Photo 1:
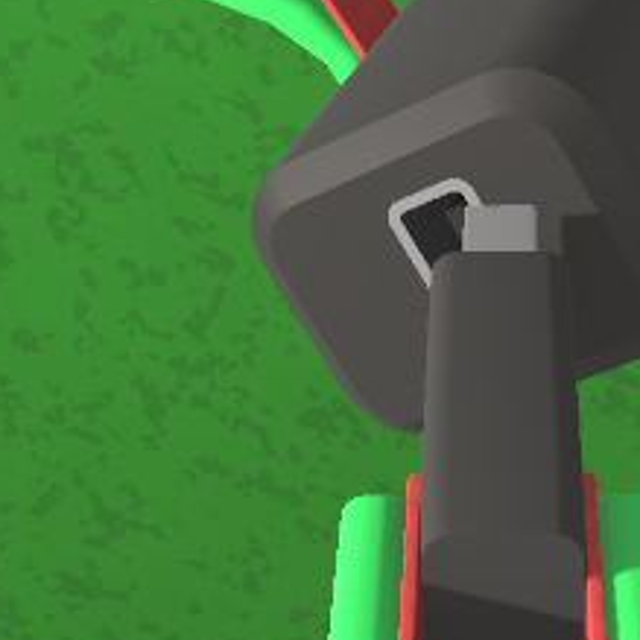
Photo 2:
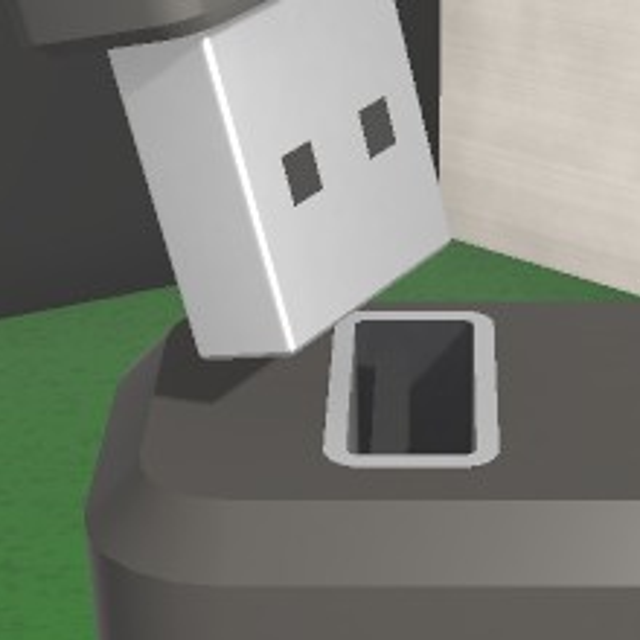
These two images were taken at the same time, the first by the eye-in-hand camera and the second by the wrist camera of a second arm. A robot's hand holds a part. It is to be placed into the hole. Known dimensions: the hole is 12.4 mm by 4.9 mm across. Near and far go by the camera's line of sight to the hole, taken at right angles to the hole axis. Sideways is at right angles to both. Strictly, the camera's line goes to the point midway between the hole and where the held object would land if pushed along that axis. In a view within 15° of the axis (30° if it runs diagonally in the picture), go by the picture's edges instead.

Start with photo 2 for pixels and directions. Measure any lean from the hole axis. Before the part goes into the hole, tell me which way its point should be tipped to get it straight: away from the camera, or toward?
Away
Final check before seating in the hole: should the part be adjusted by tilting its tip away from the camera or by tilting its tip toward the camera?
It should be adjusted by tilting its tip 7° away from the camera.
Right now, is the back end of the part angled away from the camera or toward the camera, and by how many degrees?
Away from the camera, 7 degrees
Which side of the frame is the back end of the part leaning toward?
Left
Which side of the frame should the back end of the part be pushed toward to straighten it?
Right
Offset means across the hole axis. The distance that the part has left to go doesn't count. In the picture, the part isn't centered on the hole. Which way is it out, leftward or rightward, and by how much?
Leftward, 3 mm
